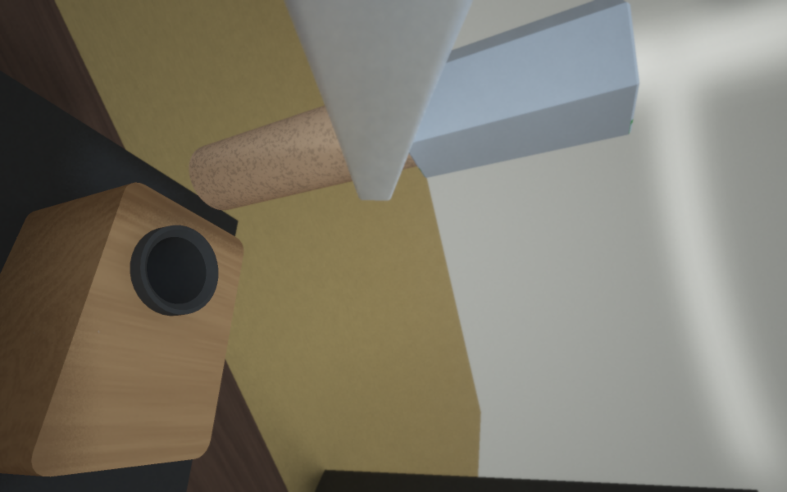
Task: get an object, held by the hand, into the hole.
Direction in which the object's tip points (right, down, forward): [-0.91, 0.13, 0.40]
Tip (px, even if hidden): (213, 179)

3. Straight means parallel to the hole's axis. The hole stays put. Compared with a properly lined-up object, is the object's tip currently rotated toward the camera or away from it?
The tip is rotated 5° away from the camera.

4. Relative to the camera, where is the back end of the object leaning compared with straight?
Toward the camera

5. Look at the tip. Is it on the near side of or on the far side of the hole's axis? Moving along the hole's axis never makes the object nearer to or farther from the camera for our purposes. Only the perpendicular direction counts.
Far side
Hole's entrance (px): (183, 269)

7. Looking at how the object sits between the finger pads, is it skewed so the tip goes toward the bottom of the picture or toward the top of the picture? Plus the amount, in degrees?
Up, 3°
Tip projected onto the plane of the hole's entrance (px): (185, 186)
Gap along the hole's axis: 12 mm

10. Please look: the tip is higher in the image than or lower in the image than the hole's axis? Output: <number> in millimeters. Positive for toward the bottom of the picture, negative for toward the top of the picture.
-25

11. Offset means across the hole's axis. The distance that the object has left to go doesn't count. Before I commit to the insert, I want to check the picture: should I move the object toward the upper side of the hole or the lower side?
Move it toward the lower side in the picture.
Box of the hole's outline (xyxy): [152, 235, 210, 303]
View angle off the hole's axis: 42°
